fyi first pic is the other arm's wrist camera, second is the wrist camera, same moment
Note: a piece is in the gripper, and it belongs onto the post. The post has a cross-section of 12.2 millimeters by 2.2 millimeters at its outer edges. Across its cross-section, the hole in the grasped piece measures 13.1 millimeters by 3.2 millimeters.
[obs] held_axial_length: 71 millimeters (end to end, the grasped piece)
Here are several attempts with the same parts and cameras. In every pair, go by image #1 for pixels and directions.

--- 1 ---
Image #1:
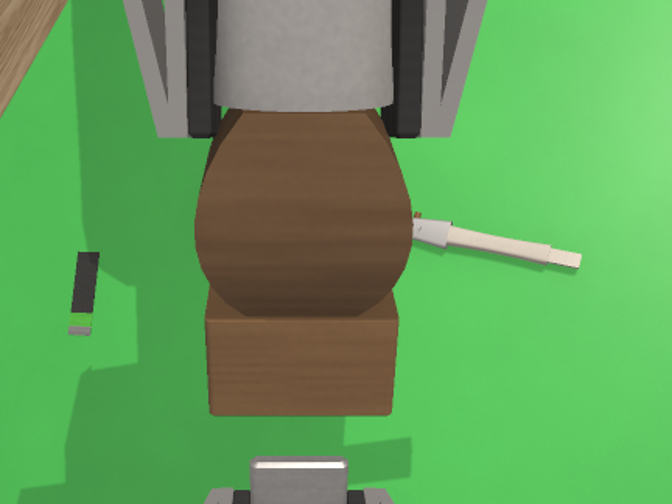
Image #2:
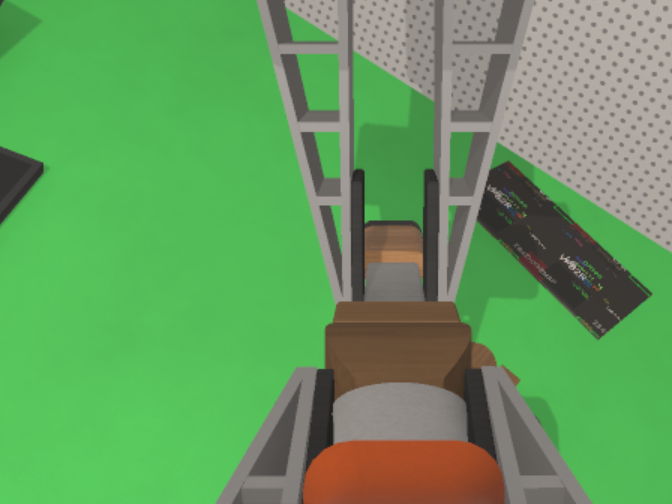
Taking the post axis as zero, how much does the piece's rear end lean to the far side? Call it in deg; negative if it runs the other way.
0.0

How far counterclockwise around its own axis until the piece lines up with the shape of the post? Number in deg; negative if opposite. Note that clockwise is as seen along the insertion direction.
0.0

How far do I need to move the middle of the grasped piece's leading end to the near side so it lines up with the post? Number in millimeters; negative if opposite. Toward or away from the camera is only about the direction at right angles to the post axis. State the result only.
0.0
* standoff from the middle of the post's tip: 10.2 mm

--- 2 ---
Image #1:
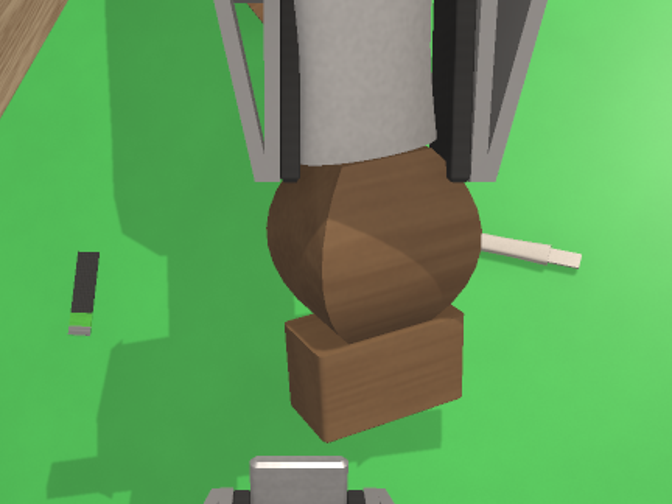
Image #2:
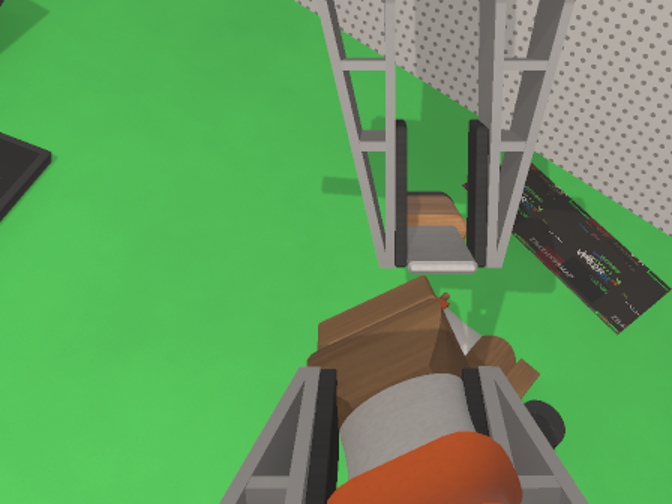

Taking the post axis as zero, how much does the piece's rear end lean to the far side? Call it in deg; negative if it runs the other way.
2.6

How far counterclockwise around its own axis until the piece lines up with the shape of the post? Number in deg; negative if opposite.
-24.7

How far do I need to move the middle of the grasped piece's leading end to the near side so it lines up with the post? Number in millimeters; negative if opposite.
10.4
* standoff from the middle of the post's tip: 1.6 mm

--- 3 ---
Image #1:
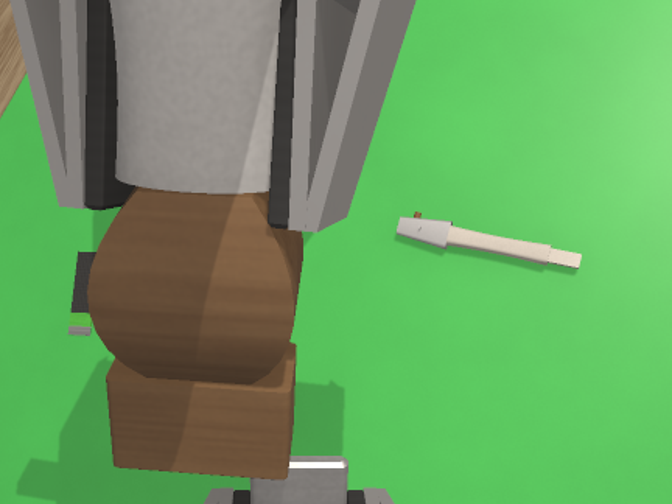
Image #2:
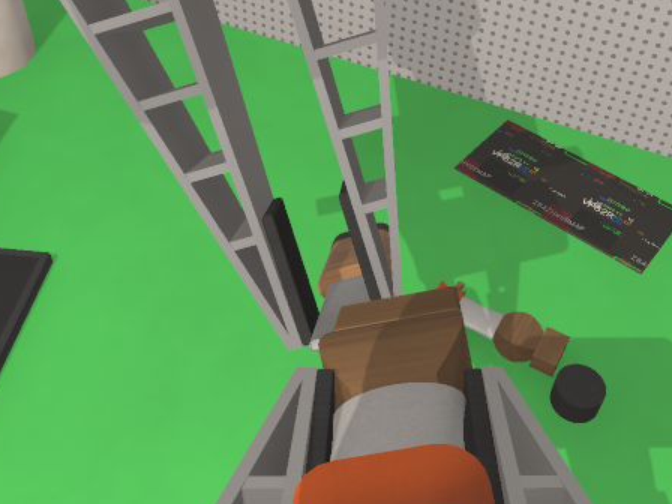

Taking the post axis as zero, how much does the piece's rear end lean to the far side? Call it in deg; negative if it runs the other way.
0.7

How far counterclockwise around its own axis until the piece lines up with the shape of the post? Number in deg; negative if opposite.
4.8
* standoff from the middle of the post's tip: 2.1 mm

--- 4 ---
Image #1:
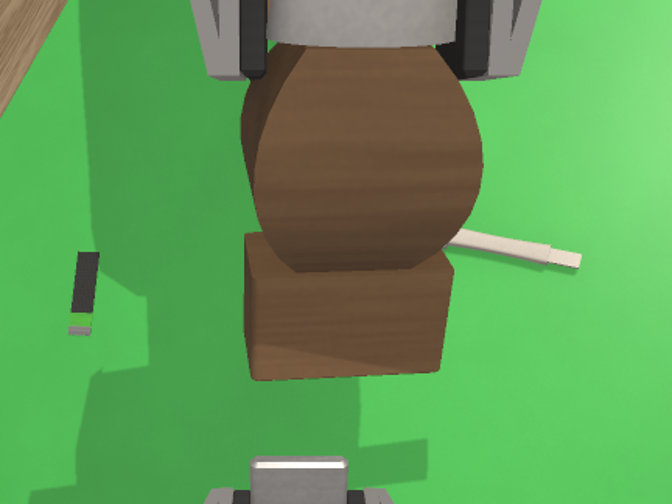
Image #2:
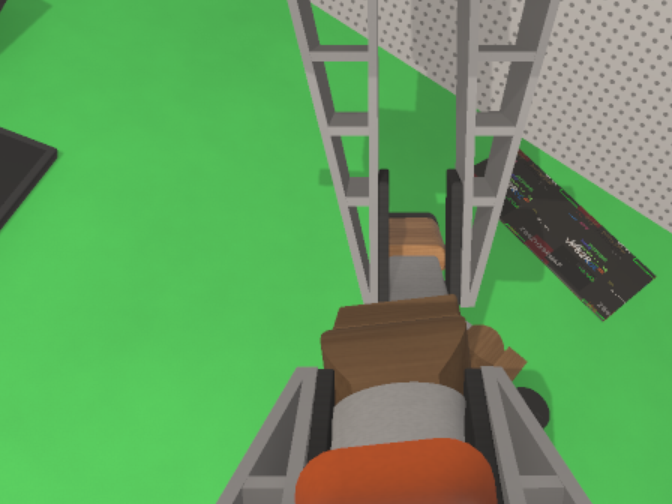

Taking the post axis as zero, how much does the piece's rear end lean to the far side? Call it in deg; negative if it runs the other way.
-1.1

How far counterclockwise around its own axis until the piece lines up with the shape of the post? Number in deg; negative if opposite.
-7.0

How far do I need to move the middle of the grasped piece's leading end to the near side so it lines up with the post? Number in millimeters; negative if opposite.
-1.5
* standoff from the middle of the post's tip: 16.8 mm

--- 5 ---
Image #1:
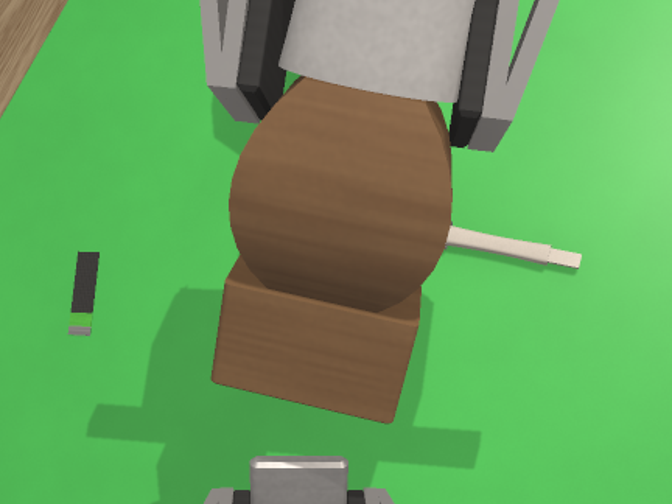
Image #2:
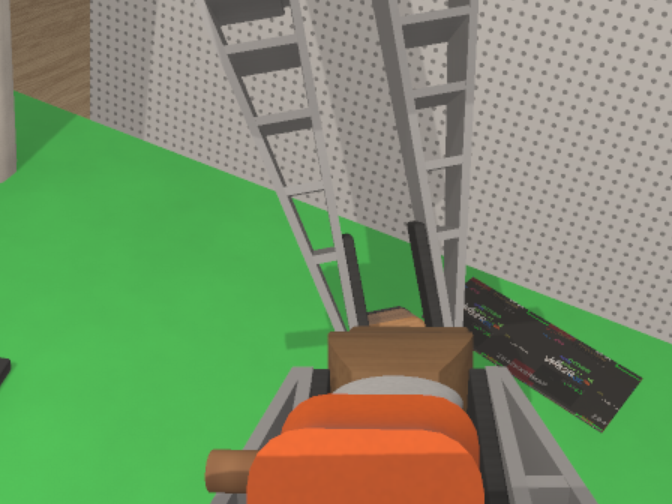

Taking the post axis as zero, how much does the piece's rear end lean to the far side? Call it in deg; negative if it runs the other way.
2.2

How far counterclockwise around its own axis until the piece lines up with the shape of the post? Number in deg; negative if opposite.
10.3

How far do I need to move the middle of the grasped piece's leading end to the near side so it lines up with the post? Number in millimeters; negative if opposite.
-1.3
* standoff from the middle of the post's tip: 12.6 mm

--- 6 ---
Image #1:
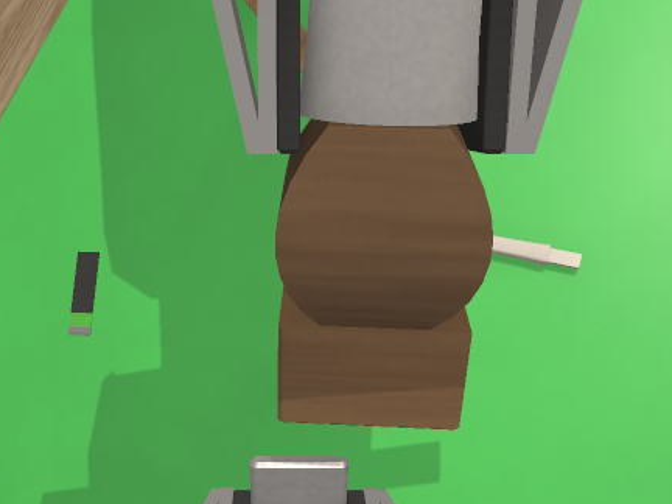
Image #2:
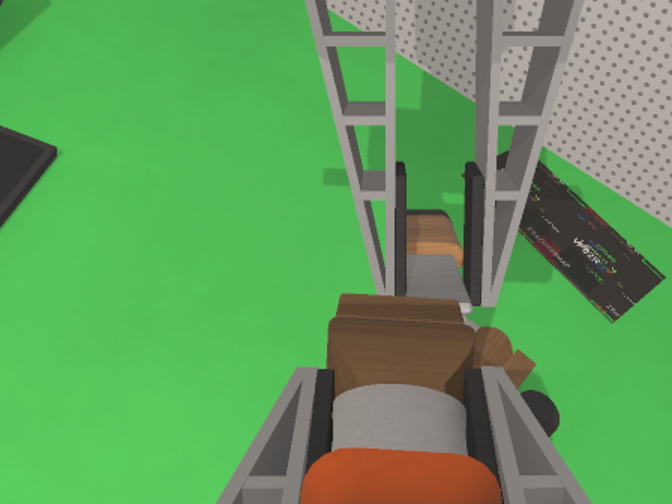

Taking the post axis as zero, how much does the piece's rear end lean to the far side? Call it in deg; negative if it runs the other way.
0.5

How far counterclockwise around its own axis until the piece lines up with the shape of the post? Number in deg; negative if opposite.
3.5

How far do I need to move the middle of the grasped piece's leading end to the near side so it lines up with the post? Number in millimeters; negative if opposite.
0.6
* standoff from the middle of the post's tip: 8.8 mm
